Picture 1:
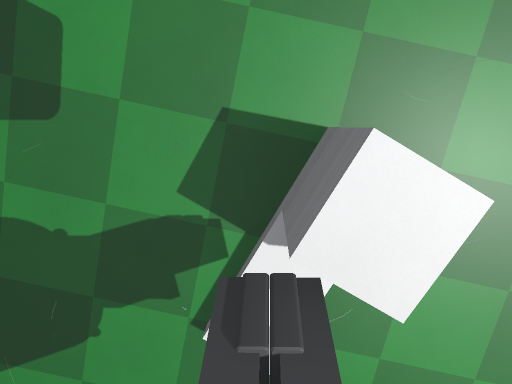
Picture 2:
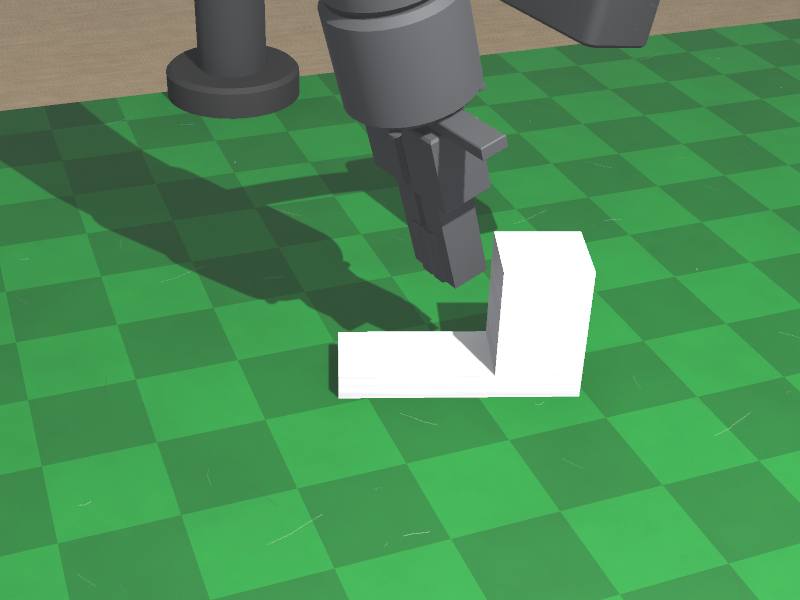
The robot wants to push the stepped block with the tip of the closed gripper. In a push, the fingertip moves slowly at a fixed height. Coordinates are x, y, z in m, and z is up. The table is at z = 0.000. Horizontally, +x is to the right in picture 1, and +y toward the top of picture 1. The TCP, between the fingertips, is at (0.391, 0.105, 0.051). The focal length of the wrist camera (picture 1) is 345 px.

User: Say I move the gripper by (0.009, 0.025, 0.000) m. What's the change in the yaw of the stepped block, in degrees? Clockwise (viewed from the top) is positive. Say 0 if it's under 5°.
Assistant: 10

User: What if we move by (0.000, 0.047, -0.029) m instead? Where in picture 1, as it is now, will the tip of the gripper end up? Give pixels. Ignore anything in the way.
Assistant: (270, 144)

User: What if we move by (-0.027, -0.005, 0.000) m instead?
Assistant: (185, 309)

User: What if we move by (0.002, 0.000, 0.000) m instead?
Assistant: (276, 298)

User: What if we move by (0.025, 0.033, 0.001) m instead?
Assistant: (357, 198)

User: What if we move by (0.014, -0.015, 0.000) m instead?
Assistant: (311, 340)

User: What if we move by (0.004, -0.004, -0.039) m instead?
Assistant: (277, 262)

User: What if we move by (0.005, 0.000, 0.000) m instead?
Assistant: (285, 298)
